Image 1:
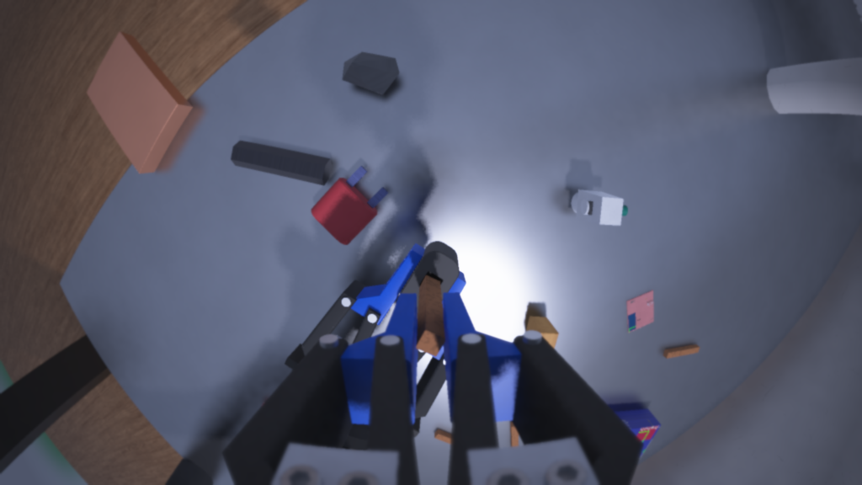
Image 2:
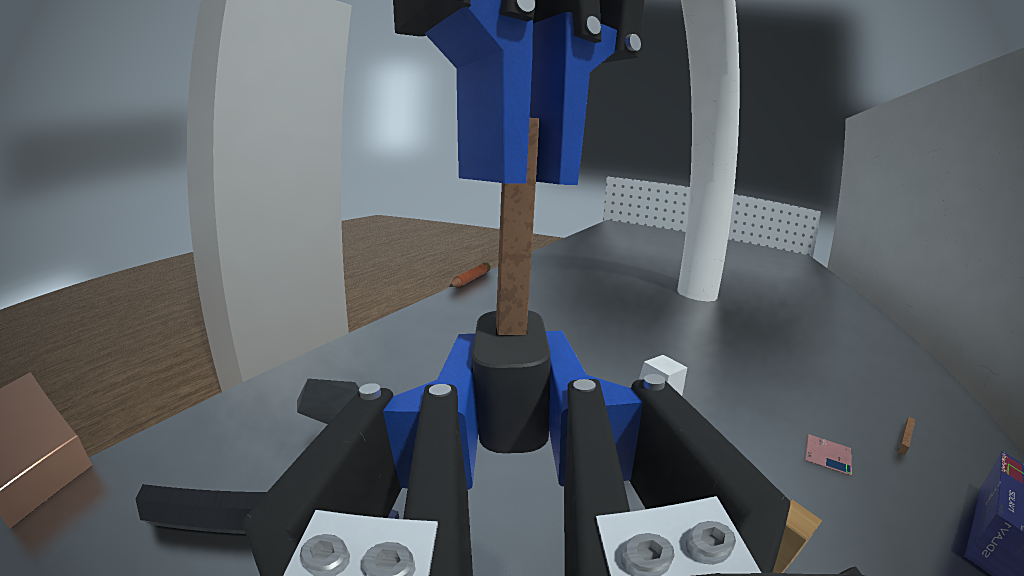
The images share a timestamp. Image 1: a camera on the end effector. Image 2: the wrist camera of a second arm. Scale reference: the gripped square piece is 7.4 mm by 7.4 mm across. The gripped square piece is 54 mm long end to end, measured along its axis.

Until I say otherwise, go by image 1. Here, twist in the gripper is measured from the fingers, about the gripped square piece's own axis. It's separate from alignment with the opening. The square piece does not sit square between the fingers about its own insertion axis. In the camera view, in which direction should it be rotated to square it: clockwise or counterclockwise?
Counterclockwise
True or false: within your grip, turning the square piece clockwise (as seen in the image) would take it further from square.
True
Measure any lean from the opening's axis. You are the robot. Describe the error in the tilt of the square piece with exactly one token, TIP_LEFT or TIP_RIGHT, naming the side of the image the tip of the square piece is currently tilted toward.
TIP_LEFT
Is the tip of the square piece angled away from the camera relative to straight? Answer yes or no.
no
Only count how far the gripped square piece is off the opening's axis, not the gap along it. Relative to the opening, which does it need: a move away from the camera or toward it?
toward
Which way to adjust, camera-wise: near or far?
Near.
